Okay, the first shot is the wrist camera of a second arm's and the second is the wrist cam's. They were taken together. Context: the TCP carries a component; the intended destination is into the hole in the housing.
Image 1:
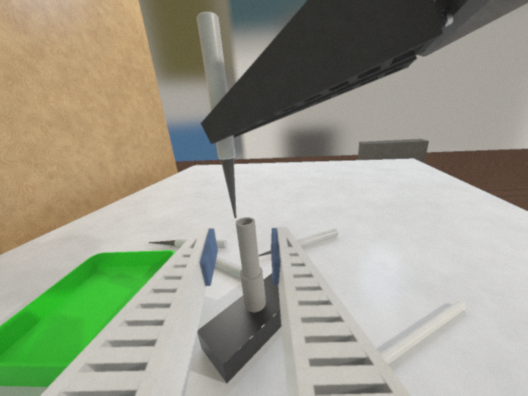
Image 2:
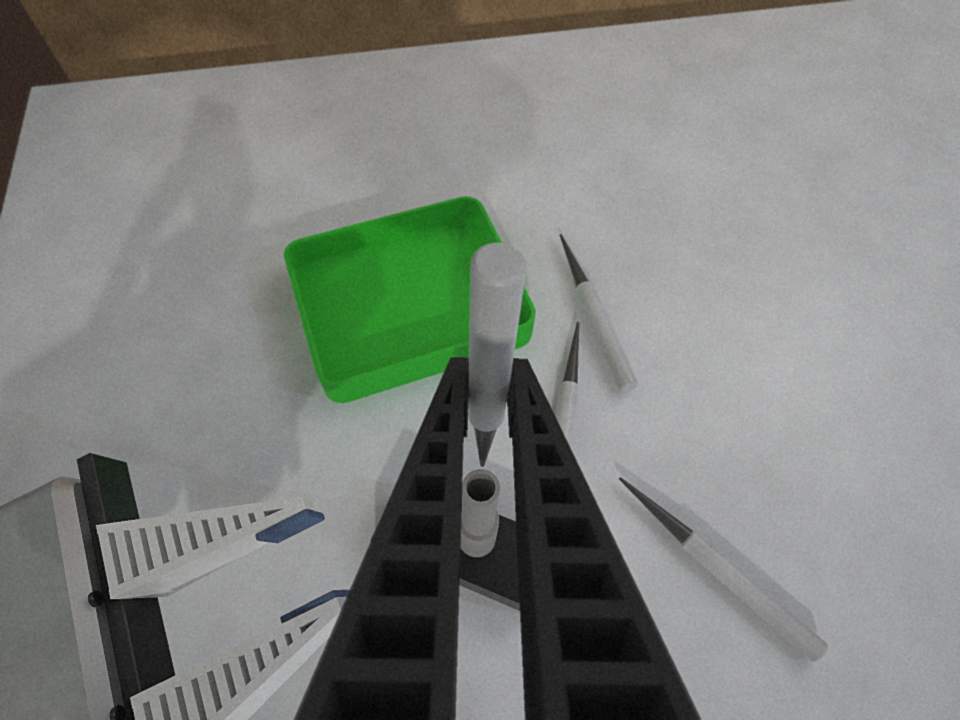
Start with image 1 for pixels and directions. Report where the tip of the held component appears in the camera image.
(235, 217)
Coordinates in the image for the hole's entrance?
(245, 221)
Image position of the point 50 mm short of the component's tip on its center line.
(225, 149)
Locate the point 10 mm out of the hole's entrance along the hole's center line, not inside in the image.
(243, 208)
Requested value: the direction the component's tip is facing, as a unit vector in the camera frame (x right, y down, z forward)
[0.08, 0.93, 0.36]
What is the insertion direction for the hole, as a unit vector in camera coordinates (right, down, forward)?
[0.08, 0.93, 0.36]
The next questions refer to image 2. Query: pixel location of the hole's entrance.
(480, 487)
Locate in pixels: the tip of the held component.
(482, 464)
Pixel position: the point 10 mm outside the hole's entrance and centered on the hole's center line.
(481, 478)
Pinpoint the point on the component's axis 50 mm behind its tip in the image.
(486, 408)
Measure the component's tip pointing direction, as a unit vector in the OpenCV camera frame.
[-0.02, 0.50, 0.87]
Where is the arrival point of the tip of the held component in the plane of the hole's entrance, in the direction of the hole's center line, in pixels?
(482, 466)
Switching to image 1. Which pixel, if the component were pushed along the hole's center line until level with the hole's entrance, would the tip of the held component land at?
(235, 219)
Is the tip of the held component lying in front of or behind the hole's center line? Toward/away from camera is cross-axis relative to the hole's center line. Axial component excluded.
behind
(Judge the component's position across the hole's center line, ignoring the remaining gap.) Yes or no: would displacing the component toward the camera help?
Yes
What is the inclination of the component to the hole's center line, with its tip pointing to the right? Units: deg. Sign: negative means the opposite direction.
0
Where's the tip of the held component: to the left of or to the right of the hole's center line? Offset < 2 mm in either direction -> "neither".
left
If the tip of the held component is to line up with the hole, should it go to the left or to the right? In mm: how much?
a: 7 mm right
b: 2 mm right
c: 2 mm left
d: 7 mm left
a
